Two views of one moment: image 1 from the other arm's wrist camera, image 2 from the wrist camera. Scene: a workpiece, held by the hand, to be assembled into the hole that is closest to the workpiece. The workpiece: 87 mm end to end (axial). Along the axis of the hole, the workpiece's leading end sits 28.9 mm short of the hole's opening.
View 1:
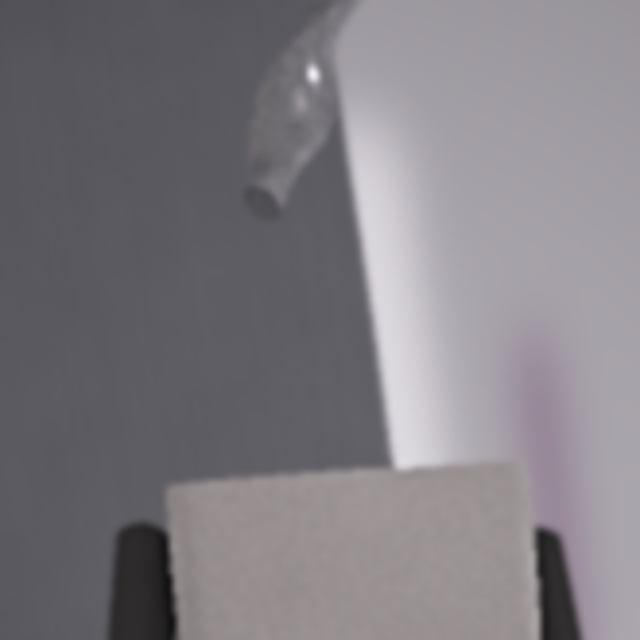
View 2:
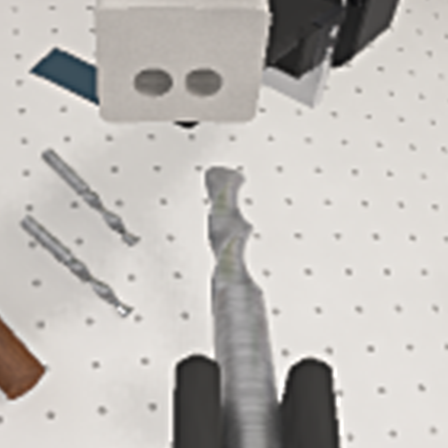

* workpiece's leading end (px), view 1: [262, 204]
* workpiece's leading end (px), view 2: [225, 175]
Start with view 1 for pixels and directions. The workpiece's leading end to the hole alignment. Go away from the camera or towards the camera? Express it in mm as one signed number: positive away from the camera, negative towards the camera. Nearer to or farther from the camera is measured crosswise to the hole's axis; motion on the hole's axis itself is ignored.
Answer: 3
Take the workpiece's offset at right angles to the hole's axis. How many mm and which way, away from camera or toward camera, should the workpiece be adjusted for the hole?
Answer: 3 mm away from the camera.
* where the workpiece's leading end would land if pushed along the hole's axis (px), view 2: [217, 84]
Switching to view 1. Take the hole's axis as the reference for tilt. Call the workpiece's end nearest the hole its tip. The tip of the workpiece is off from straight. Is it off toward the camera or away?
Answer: toward
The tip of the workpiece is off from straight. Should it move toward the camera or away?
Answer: away
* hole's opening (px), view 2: [203, 83]
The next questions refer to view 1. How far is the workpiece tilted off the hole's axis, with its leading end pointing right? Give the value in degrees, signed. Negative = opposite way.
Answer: -21
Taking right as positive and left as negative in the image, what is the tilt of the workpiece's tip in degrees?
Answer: -21°
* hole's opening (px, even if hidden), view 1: [289, 483]
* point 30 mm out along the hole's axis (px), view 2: [210, 177]
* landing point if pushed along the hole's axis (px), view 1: [288, 481]
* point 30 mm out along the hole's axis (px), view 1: [263, 205]
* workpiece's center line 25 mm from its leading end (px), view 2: [231, 234]
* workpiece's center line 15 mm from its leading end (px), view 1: [302, 87]
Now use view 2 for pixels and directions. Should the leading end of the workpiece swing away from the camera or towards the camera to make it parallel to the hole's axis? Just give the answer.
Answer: towards
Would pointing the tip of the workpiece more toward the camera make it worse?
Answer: No
